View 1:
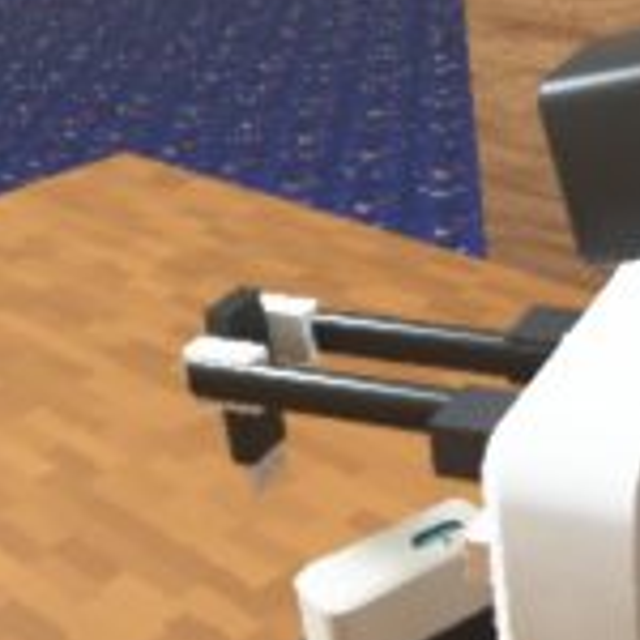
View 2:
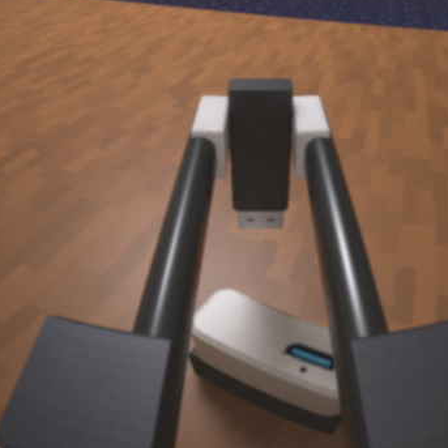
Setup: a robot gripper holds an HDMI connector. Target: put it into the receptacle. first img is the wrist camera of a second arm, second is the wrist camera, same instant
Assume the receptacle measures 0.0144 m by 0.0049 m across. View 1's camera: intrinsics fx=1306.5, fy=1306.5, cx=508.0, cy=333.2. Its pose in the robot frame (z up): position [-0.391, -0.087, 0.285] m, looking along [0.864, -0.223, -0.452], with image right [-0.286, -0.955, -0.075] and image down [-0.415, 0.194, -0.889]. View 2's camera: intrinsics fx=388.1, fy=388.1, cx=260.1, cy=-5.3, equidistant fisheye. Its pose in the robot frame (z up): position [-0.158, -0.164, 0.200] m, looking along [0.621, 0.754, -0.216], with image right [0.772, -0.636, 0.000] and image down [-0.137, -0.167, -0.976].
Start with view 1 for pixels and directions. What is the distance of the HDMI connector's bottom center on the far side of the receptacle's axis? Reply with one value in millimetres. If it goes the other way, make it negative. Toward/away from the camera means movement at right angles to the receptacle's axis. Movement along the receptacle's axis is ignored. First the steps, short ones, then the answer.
View 1: bottom at [266, 479], receptacle at [436, 532]
View 2: bottom at [260, 224], receptacle at [311, 356]
Let g be the gap along the axis, d the offset away from view 1's camera, and s the offset to the right in view 1
s ≈ -40.4 mm
In view 1 it looks 19.0 mm out along the axis: 0.82 g + 0.57 d + 0.04 s = 19.0
In view 2 it looks -23.9 mm across the axis (right is positive): 0.65 d + 0.76 s = -23.9
Solving: g = 17.9 mm, d = 10.5 mm
=> 10.5
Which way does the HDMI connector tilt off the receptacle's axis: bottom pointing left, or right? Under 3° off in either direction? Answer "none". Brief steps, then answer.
Bottom at [266, 479]
50 mm back along its center line: [232, 302]
If it were straight, that would be at [232, 302]
The difference has a component of 0.0 px right
At about 4.3 px/mm, that's 0.0 / 4.3 = 0.0 mm
Its upper end leans asin(0.0 / 50) = 0° that way
=> none
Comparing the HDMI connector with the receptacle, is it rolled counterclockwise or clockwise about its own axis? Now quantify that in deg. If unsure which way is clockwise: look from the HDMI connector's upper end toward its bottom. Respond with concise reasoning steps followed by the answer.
Across its bottom, its midline runs from [258, 477] to [273, 480]
Matched to the receptacle, that would run from [261, 475] to [270, 482]
So it's rolled about 30° counterclockwise
=> counterclockwise, 30°
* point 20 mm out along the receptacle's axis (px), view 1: [428, 467]
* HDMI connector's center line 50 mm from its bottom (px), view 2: [260, 84]
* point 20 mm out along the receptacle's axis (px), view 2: [319, 325]
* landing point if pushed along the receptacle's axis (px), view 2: [260, 258]
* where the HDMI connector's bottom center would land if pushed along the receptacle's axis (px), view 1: [277, 536]
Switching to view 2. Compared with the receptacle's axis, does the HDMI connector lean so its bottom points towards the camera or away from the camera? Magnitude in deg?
0°
